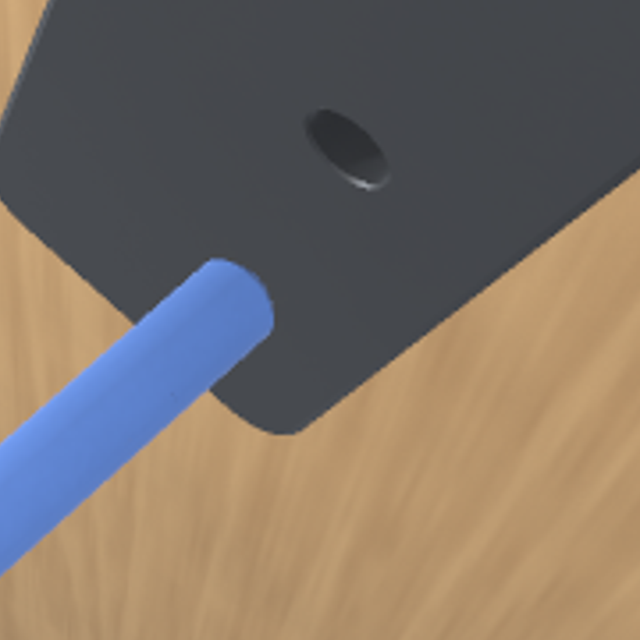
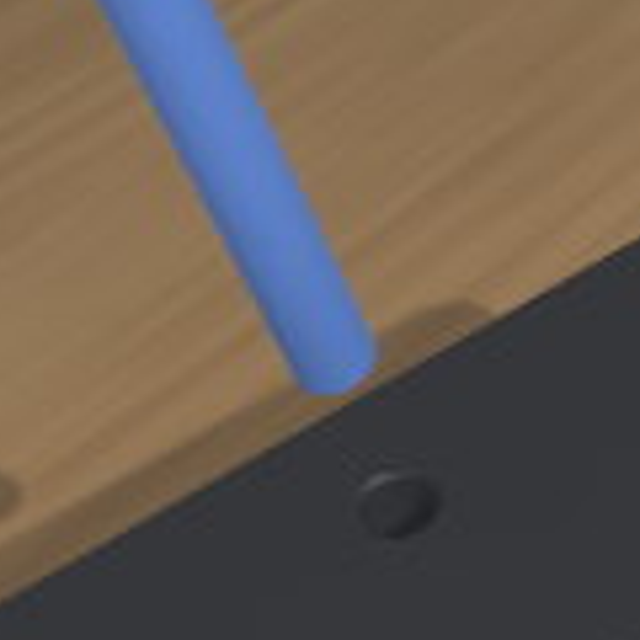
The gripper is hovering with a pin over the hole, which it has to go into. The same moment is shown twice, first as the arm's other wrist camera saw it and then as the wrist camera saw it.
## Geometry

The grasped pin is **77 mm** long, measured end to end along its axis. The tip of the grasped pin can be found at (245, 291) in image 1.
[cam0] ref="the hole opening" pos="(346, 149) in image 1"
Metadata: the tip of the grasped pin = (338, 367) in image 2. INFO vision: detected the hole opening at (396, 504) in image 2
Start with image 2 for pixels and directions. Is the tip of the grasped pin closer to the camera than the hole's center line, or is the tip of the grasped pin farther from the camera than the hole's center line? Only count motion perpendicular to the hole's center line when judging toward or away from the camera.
Farther
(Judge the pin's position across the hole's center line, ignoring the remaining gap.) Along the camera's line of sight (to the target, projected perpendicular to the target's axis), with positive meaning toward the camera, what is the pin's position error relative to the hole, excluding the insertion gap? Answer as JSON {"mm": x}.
{"mm": -1.0}
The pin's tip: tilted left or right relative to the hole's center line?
Right
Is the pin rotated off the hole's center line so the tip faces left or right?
Right
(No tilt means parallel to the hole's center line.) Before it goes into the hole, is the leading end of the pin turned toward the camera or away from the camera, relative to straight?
away
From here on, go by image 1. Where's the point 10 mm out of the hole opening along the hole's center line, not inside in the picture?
(257, 249)
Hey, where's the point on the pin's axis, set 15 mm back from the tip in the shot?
(101, 420)
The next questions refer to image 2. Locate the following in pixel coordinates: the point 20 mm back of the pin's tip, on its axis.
(246, 184)
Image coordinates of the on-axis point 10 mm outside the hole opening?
(366, 404)
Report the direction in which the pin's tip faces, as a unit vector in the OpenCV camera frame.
[0.36, 0.77, 0.53]
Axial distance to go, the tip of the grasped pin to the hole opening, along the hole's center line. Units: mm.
13.3 mm
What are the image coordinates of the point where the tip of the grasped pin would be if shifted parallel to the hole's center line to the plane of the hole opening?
(378, 501)
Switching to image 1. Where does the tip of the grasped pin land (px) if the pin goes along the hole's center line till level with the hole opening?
(364, 157)
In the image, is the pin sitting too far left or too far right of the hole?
Right
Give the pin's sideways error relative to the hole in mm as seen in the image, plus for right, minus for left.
+1.4 mm
